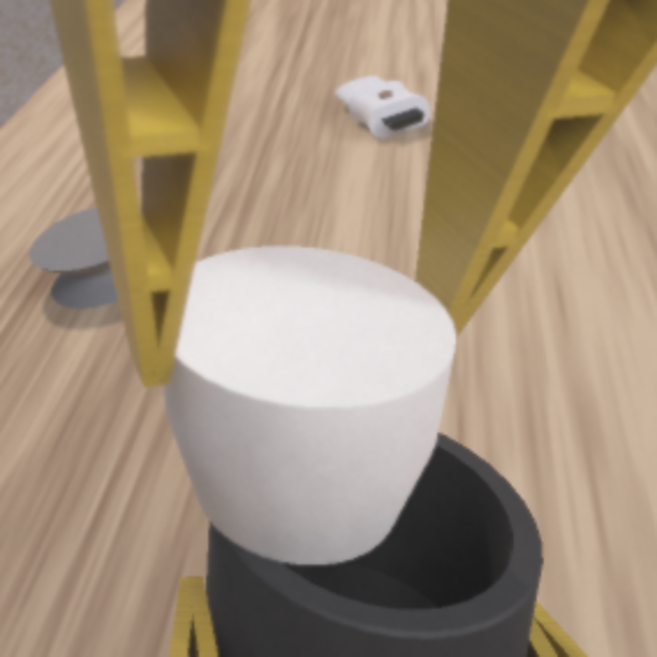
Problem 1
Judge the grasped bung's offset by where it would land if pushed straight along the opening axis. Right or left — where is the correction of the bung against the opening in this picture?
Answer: Right
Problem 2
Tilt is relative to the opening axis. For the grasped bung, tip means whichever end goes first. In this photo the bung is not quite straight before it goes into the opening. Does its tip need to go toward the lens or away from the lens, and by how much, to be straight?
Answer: Toward the lens, 2°
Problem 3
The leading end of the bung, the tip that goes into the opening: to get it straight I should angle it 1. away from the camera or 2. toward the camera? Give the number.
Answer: 2
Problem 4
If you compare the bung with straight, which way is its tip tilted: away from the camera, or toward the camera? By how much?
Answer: Away from the camera, 2 degrees
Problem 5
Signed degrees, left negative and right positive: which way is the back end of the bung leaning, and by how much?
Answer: -2°
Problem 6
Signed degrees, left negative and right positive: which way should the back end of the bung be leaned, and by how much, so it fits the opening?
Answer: +2°
